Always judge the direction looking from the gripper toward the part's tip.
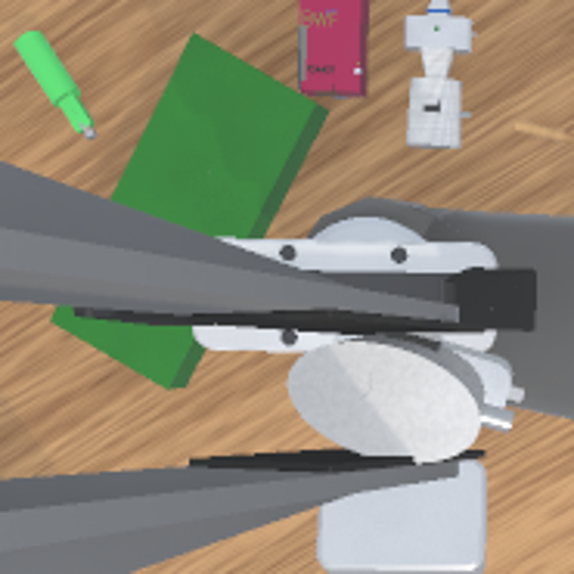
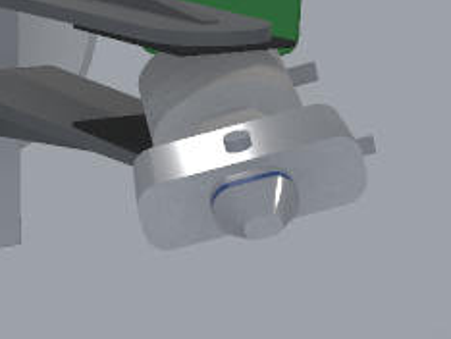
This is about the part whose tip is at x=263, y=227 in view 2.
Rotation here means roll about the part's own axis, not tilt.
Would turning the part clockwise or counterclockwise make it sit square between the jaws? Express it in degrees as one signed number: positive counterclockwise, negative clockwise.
16
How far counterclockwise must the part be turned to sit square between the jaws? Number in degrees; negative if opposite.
16
